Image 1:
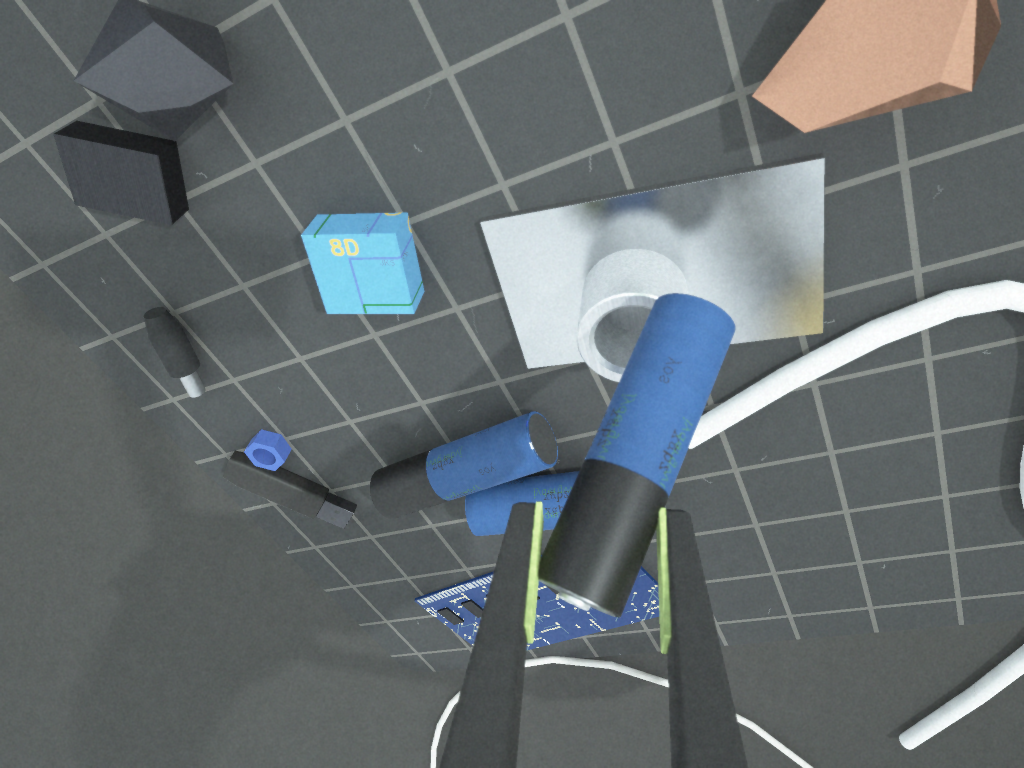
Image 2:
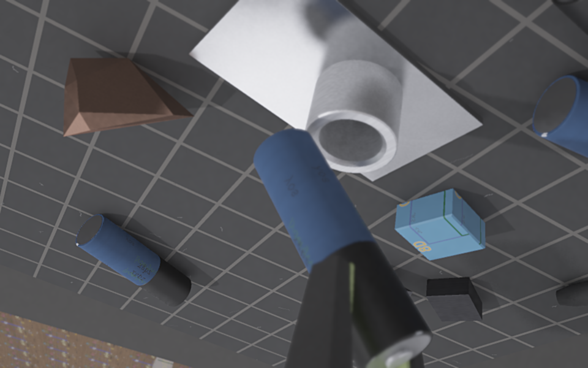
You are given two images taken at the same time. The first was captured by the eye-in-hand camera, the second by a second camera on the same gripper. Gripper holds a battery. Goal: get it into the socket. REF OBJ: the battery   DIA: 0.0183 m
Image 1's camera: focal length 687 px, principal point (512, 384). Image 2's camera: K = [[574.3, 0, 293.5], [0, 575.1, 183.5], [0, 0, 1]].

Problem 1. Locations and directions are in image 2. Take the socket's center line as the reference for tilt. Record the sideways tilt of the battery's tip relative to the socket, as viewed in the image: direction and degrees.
Left, 34°

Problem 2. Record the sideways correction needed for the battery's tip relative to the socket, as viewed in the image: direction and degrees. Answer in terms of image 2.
Right, 34°

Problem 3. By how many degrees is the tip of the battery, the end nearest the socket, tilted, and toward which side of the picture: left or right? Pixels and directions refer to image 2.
34° to the left

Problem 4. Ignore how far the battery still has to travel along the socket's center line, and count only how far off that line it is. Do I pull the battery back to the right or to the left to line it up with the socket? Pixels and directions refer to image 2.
right

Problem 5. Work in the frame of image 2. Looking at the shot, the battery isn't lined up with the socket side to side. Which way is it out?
Left

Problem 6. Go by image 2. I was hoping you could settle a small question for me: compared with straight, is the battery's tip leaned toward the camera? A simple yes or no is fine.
No

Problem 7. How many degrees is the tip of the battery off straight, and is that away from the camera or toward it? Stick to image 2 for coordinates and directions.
6°, away from the camera
